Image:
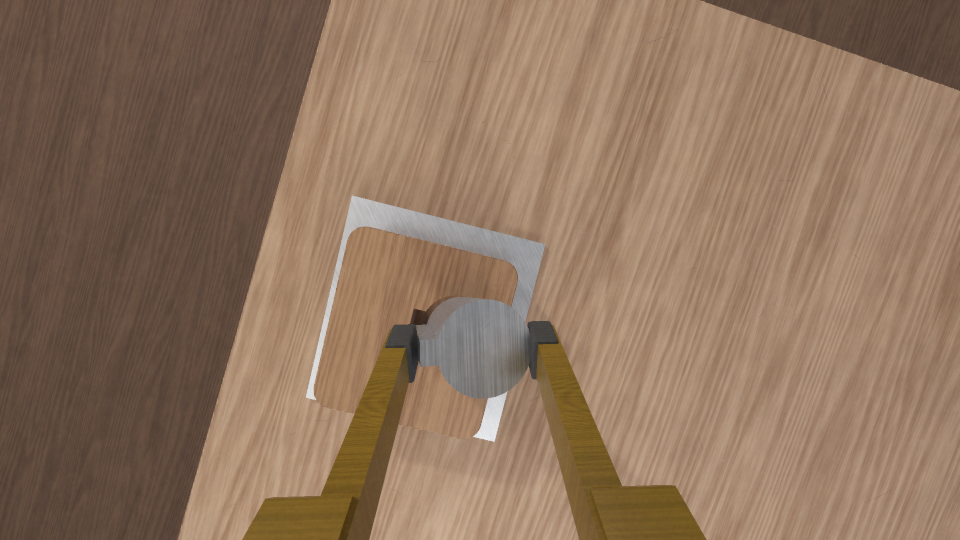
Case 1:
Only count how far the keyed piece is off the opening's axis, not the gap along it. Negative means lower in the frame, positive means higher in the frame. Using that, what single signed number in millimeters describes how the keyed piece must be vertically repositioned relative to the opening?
-3 mm
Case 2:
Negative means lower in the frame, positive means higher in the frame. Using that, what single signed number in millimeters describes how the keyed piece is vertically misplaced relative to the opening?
+3 mm
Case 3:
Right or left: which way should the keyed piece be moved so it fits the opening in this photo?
left
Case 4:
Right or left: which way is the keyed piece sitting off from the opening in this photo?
right
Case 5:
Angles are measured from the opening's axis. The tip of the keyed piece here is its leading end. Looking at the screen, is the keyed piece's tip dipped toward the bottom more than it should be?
Yes
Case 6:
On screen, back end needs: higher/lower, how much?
Lower, 6°
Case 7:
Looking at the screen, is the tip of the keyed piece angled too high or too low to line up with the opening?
Too low
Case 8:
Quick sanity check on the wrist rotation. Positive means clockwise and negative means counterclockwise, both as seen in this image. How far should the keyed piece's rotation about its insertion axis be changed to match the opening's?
15°
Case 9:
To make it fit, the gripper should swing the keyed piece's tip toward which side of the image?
Right
